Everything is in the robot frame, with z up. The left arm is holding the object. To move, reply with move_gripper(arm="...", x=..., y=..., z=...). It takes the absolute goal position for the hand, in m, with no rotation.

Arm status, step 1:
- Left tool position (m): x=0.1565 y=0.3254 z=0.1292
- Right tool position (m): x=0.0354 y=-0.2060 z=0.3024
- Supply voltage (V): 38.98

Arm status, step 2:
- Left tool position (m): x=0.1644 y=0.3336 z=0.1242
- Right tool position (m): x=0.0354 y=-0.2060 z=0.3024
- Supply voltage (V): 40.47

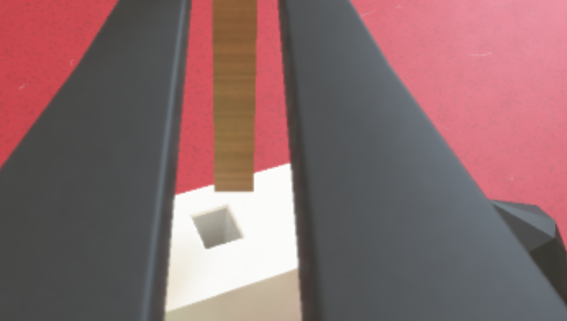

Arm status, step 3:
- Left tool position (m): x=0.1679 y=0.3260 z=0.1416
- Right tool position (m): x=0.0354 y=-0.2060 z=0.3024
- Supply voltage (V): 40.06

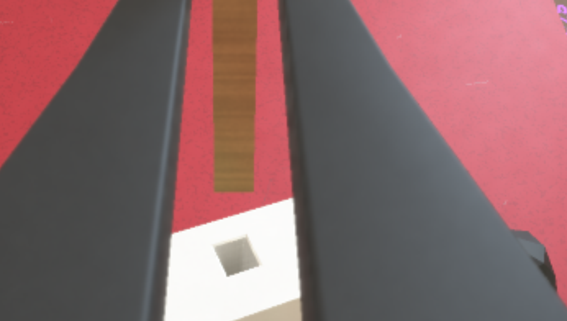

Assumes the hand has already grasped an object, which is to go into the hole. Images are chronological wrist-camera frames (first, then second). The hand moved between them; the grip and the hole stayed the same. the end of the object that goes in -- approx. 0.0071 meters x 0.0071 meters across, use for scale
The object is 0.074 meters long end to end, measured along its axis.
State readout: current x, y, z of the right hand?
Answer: x=0.0354 y=-0.2060 z=0.3024

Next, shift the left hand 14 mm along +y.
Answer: move_gripper(arm="left", x=0.1679, y=0.3400, z=0.1416)
